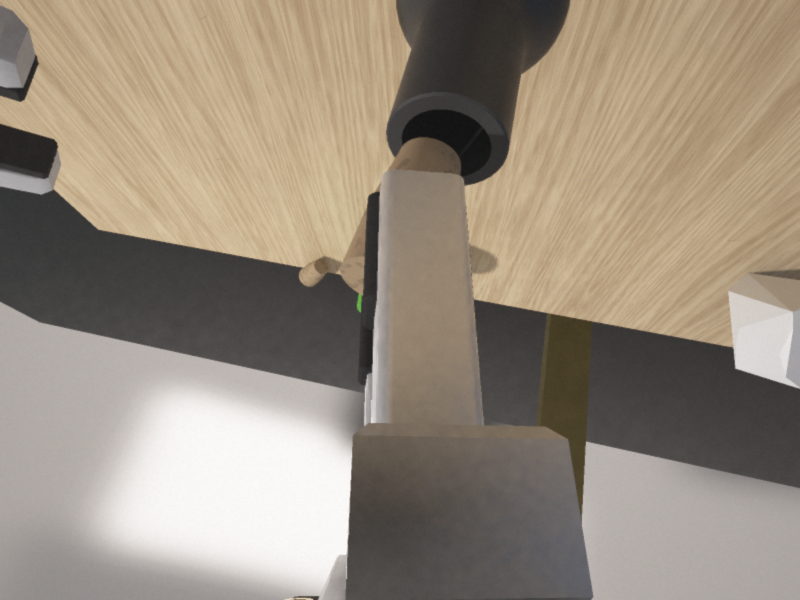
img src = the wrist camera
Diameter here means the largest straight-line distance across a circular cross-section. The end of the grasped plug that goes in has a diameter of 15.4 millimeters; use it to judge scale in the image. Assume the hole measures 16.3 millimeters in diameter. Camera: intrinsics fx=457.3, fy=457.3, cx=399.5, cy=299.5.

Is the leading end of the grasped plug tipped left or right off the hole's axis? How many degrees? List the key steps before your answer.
Leading end at [430, 162]
10 mm back along its center line: [415, 205]
If it were straight, that would be at [418, 205]
The difference has a component of 3.3 px left
At about 5.76 px/mm, that's 3.3 / 5.76 = 0.6 mm
Its back end leans asin(0.6 / 10) = 3° that way, so its leading end points right
=> 3° right
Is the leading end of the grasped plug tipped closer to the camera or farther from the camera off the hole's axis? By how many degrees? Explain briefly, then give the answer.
If it were straight, the grasped plug would be seen about 48° from end-on
It's seen about 49° from end-on
Its back end leans 49 - 48 = 1° farther from the camera, so its leading end points closer to the camera
=> 1° closer
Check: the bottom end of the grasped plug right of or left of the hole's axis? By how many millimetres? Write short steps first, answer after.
Leading end at [430, 162], hole at [445, 146]
Gap along the axis ≈ 2.4 mm
Pushed straight in, it lands at [432, 152]
Its miss has a component of 11.4 px left
Scale that way ≈ 5.48 px/mm
Offset = 11.4 / 5.48 = 2.1 mm
=> 2.1 mm left
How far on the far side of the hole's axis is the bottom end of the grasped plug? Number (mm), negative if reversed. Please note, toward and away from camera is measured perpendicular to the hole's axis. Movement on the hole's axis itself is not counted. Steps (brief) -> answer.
Leading end at [430, 162], hole at [445, 146]
Gap along the axis ≈ 2.4 mm
Pushed straight in, it lands at [432, 152]
Its miss has a component of 9.1 px farther from the camera
Scale that way ≈ 3.97 px/mm
Offset = 9.1 / 3.97 = 2.3 mm
=> 2.3
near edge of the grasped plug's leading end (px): [435, 139]
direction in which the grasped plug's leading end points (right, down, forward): [0.28, -0.87, 0.41]
